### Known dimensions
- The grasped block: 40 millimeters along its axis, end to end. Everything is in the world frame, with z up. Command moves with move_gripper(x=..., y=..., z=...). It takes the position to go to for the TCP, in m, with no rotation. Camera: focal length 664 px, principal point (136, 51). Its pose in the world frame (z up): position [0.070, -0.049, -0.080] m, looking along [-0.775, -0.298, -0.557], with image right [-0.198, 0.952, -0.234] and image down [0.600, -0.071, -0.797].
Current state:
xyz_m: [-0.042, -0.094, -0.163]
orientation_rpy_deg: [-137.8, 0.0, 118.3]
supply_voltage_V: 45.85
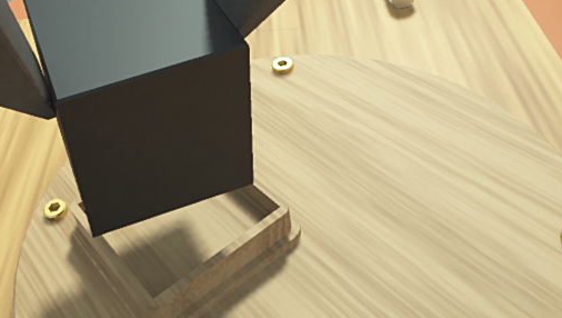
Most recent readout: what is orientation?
[-137.8, 0.0, 118.3]
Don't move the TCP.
move_gripper(x=-0.042, y=-0.094, z=-0.163)
